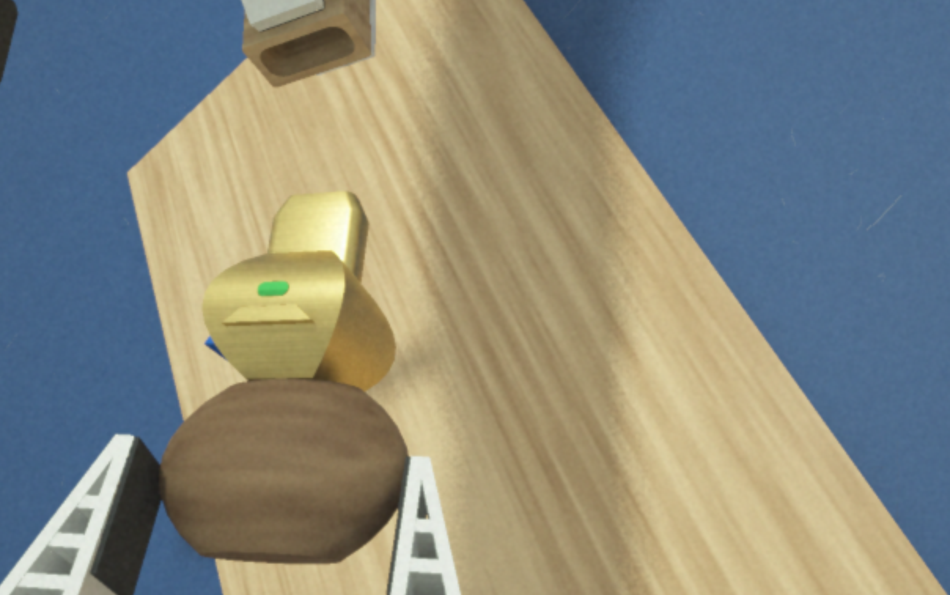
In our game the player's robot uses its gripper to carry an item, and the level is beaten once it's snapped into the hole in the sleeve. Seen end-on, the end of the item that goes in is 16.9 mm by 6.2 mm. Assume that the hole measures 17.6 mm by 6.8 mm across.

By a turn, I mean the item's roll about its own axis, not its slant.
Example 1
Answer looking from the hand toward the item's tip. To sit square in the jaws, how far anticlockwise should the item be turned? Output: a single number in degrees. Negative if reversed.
-14

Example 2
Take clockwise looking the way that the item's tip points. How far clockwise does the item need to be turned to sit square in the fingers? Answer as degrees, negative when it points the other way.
14

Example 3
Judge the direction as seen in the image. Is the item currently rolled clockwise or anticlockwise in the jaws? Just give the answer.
Anticlockwise

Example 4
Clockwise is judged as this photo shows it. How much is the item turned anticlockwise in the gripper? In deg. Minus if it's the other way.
14
